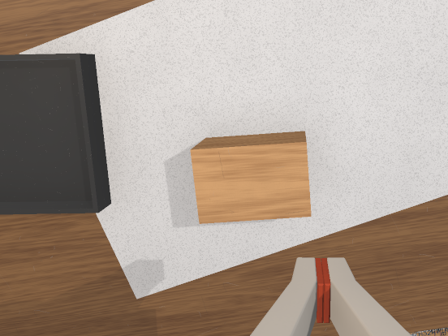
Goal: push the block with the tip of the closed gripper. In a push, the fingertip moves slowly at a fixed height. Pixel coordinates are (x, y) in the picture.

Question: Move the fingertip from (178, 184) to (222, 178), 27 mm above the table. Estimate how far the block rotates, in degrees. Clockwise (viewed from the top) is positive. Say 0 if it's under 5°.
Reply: 0
